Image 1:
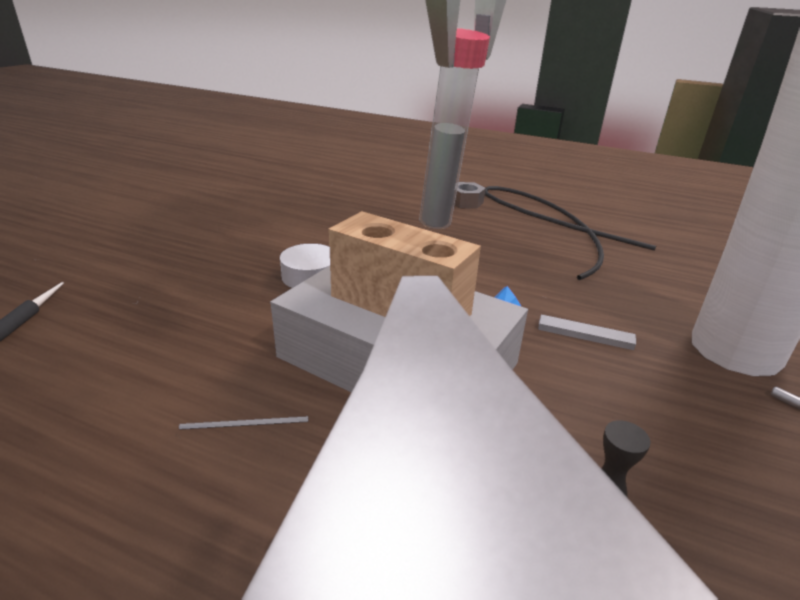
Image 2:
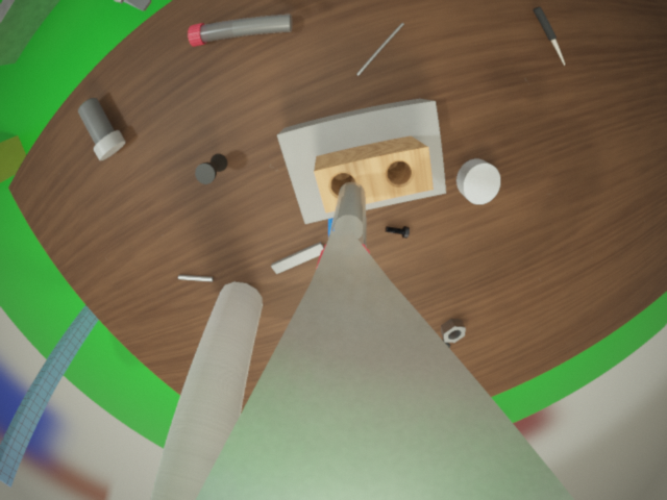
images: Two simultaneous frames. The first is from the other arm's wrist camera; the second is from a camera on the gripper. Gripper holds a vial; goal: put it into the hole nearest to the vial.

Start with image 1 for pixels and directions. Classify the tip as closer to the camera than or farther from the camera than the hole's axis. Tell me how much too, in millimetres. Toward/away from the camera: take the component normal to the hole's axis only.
5 mm farther

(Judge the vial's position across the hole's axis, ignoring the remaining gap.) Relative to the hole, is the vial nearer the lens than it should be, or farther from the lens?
Farther

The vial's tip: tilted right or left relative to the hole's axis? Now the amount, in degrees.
4 degrees left

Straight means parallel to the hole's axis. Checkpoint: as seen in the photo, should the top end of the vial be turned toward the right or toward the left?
left

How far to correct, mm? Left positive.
-4 mm

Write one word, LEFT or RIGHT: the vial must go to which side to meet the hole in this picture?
RIGHT

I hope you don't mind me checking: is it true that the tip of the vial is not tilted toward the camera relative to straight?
Yes

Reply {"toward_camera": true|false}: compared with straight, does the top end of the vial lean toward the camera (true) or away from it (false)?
{"toward_camera": true}
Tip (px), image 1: [434, 222]
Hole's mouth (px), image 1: [438, 248]
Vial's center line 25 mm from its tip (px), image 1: [440, 184]
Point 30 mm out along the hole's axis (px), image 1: [442, 203]
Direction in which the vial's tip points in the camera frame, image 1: [-0.11, 0.79, 0.61]
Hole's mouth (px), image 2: [343, 185]
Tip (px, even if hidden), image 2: [352, 194]
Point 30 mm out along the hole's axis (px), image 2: [345, 199]
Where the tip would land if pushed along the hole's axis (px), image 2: [350, 187]
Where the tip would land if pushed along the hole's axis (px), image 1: [433, 245]

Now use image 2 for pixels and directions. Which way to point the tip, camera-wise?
Toward the camera.

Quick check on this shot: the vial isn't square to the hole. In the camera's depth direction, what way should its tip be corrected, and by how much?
Toward the camera, 3°
